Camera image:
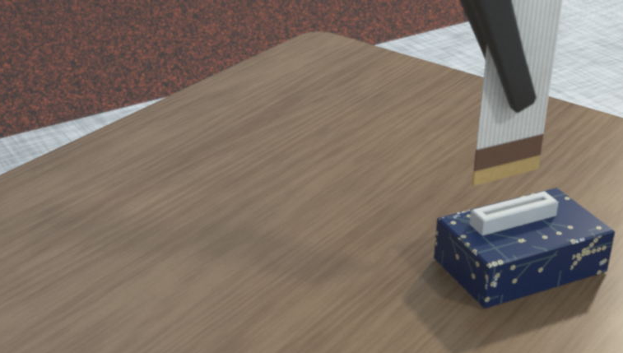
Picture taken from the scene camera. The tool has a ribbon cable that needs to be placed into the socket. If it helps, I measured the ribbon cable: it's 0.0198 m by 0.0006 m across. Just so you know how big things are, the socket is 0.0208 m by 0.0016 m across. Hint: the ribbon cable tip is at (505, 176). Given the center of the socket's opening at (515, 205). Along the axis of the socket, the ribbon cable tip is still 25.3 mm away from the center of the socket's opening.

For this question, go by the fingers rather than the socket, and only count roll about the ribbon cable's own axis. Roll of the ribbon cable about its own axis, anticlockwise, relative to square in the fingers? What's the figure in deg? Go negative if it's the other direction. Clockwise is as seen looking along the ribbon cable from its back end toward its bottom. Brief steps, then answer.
Across its bottom, its midline runs from (473, 185) to (537, 168)
Square in the fingers, that would run from (471, 183) to (539, 170)
So it's rolled about 6° anticlockwise
Answer: +6

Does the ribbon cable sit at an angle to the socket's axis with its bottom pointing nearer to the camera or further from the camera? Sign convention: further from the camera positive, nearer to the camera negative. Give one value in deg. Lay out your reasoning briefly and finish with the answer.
If it were straight, the ribbon cable would be seen about 61° from end-on
It's seen about 61° from end-on
Its back end leans 61 - 61 = 0°
Answer: 0

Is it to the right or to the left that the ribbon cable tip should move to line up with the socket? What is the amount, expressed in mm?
Right, 3.4 mm

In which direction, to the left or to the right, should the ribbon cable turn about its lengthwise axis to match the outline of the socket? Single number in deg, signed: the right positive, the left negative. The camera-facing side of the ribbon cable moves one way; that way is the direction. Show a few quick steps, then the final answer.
Across its bottom, its midline runs from (473, 185) to (537, 168)
Matched to the socket, that would run from (473, 184) to (537, 169)
So it's rolled about 1° to the right
Answer: -1

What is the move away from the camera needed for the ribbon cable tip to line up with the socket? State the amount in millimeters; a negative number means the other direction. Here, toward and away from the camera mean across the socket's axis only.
+29.5

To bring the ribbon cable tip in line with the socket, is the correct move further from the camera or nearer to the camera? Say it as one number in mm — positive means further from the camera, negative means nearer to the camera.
+29.5

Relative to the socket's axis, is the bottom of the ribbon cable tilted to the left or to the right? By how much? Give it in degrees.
0°
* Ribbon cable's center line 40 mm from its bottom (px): (524, 24)
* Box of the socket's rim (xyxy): [483, 196, 546, 214]
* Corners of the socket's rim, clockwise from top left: (483, 211), (543, 196), (546, 198), (486, 214)
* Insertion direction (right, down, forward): [-0.02, 0.85, 0.52]
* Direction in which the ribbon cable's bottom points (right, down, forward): [-0.02, 0.85, 0.52]
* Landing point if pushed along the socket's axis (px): (495, 260)
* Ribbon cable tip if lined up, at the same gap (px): (525, 126)
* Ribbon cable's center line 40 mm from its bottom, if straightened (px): (524, 24)
